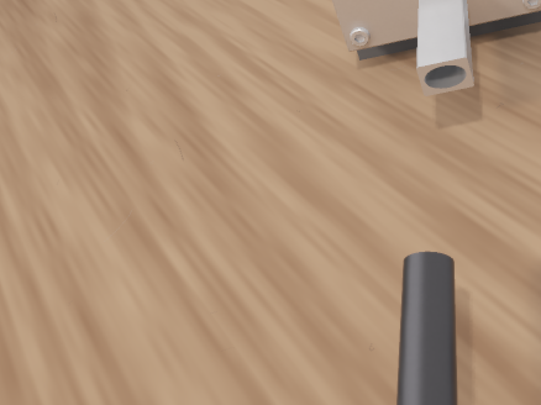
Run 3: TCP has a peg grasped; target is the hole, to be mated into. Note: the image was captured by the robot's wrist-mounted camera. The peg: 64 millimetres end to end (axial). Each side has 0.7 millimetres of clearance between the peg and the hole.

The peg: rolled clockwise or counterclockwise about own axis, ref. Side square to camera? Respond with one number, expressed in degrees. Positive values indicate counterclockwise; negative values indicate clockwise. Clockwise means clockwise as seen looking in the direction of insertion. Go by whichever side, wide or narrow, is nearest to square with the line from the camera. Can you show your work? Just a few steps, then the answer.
Across its tip, its midline runs from [403, 260] to [453, 261]
Square to the camera, that would run from [403, 260] to [453, 261]
So it's rolled about 0°
So: 0

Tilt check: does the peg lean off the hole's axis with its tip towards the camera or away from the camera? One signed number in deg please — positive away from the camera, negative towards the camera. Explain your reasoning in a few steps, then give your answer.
Tip at [428, 260]
20 mm back along its center line: [427, 348]
If it were straight, that would be at [428, 345]
The difference has a component of 3.1 px away from the camera
At about 4.23 px/mm, that's 3.1 / 4.23 = 0.7 mm
Its back end leans asin(0.7 / 20) = 2° that way, so its tip points towards the camera
So: -2

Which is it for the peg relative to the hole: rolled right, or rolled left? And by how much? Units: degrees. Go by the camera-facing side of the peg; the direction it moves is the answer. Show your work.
Across its tip, its midline runs from [403, 260] to [453, 261]
Matched to the hole, that would run from [404, 265] to [453, 256]
So it's rolled about 14° right
So: 14° right
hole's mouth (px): [445, 77]
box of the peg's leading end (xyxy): [403, 250, 453, 271]
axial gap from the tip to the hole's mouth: 66.2 mm
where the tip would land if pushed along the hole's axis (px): [429, 79]
